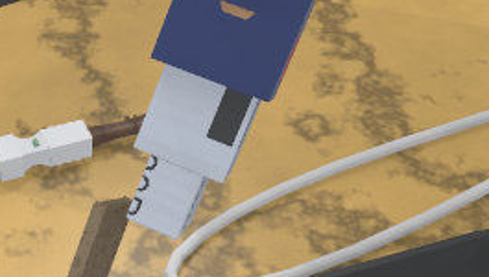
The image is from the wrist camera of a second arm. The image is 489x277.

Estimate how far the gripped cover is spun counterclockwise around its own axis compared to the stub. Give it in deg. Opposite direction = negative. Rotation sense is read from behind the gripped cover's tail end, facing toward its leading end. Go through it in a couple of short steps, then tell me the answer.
Across its leading end, its midline runs from [136, 209] to [185, 230]
Matched to the stub, that would run from [137, 208] to [183, 231]
So it's rolled about 13° counterclockwise
=> 13

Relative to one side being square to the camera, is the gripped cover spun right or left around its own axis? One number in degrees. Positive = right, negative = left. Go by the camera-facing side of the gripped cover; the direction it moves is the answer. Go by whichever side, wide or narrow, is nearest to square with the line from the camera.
-5

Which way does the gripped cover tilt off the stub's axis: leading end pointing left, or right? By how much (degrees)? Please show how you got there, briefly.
Leading end at [160, 219]
30 mm back along its center line: [217, 79]
If it were straight, that would be at [214, 78]
The difference has a component of 3.0 px right
At about 5.24 px/mm, that's 3.0 / 5.24 = 0.6 mm
Its tail end leans asin(0.6 / 30) = 1° that way, so its leading end points left
=> Left, 1°

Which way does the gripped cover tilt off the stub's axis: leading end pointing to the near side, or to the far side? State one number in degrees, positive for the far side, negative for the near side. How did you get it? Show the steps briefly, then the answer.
If it were straight, the gripped cover would be seen about 75° from end-on
It's seen about 77° from end-on
Its tail end leans 77 - 75 = 2° to the far side, so its leading end points to the near side
=> -2
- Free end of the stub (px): [115, 200]
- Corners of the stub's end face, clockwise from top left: [94, 201], [125, 195], [135, 200], [105, 206]
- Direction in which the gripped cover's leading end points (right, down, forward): [-0.34, 0.91, 0.24]

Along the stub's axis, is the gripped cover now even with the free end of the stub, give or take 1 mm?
Yes
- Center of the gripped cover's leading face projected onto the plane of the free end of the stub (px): [159, 222]
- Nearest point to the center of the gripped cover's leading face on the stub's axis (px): [116, 198]
